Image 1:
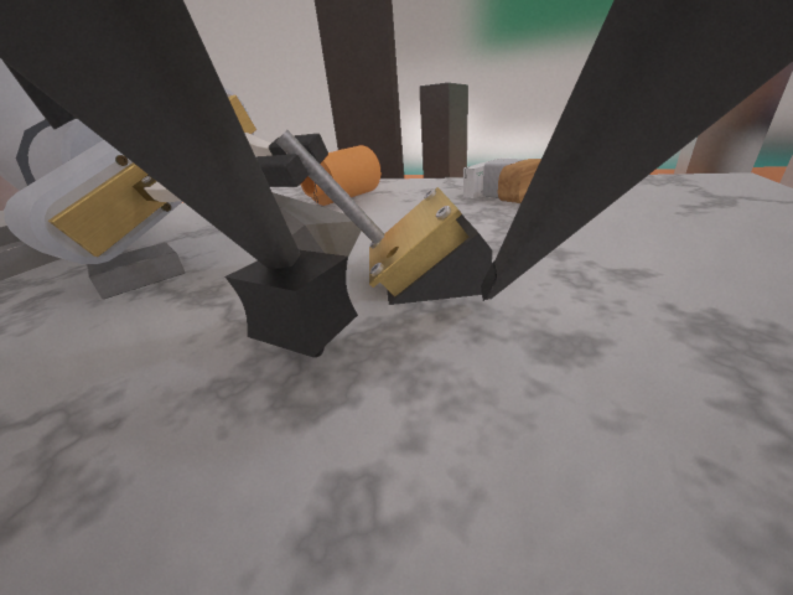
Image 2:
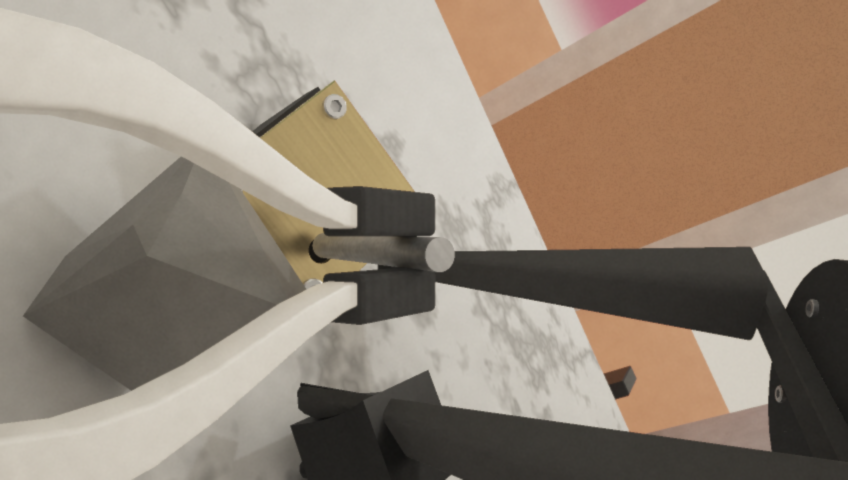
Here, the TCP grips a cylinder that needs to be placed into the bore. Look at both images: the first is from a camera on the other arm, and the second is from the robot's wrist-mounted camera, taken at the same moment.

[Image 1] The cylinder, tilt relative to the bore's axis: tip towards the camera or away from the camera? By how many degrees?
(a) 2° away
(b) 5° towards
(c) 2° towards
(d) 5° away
a

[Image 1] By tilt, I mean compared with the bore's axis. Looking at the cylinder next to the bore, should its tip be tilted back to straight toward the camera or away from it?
Its tip should be tilted back toward the camera.
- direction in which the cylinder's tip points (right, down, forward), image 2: [-0.53, -0.02, 0.85]
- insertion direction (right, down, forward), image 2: [-0.50, 0.00, 0.86]

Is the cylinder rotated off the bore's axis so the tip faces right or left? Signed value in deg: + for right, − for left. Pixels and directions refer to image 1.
0
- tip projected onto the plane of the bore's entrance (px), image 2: (313, 244)
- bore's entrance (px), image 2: (321, 250)
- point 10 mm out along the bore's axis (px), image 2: (335, 251)
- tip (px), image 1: (379, 238)
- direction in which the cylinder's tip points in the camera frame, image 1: [0.65, 0.63, 0.43]
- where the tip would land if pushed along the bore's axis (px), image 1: (391, 251)
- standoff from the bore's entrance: 7.9 mm
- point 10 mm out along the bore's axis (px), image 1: (377, 236)
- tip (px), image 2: (324, 245)

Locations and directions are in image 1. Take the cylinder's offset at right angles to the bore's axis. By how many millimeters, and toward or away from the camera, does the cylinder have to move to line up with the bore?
2.6 mm toward the camera.
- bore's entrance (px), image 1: (392, 252)
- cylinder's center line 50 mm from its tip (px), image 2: (425, 253)
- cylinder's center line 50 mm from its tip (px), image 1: (292, 147)
